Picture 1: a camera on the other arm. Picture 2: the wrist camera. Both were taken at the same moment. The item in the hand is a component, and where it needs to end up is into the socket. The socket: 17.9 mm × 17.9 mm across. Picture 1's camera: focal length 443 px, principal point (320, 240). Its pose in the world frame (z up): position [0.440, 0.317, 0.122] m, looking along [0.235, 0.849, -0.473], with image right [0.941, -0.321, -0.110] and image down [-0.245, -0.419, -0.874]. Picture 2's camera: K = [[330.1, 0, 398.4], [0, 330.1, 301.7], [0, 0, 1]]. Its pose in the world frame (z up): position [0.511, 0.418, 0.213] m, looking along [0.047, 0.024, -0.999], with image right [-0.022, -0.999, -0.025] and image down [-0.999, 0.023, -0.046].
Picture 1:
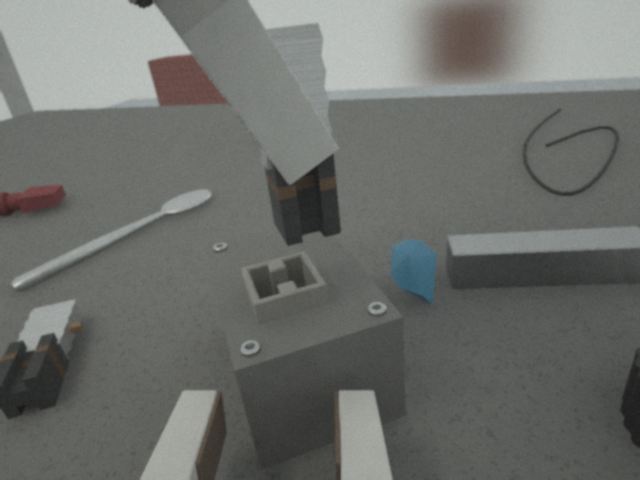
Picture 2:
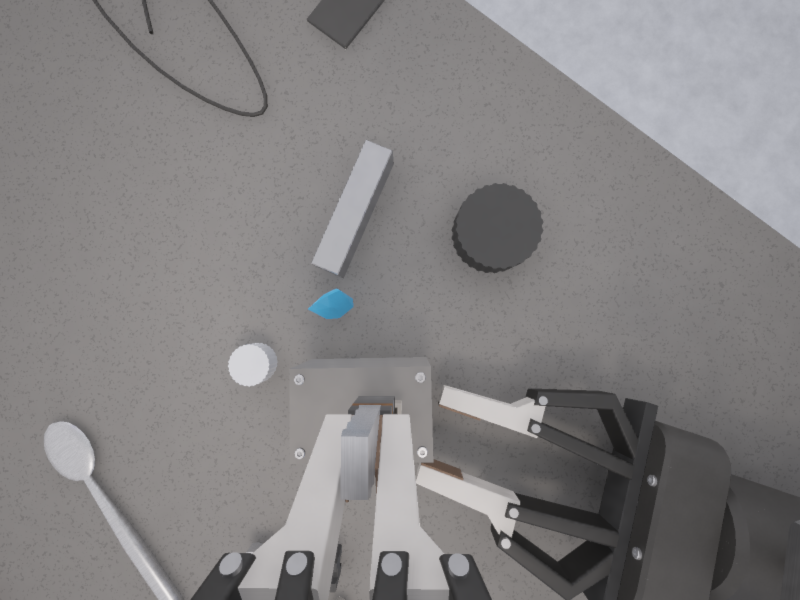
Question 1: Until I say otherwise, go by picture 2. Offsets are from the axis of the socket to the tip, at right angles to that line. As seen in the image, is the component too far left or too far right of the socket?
Too far left
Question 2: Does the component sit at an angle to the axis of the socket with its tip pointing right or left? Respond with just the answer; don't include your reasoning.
right
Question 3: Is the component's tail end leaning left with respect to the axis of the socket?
yes
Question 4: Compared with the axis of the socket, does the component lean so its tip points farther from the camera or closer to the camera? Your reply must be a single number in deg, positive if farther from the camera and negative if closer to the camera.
+0.3
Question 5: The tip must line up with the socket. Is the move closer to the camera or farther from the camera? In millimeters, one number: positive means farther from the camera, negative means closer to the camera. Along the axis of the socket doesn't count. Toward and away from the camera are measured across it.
+9.5
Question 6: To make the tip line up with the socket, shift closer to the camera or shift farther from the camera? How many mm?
farther, 9.5 mm
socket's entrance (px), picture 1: (281, 275)
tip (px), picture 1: (306, 229)
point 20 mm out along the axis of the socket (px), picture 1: (271, 217)
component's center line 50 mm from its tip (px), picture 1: (282, 50)
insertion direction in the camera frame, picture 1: [0.11, 0.87, 0.47]
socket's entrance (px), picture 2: (379, 426)
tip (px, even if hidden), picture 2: (376, 414)
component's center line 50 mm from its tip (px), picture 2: (357, 460)
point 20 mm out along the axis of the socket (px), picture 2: (375, 441)
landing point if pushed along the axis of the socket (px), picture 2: (379, 406)
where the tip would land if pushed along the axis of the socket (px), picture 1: (311, 266)
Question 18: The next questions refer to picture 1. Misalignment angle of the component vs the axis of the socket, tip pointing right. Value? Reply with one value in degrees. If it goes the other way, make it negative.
-0.4
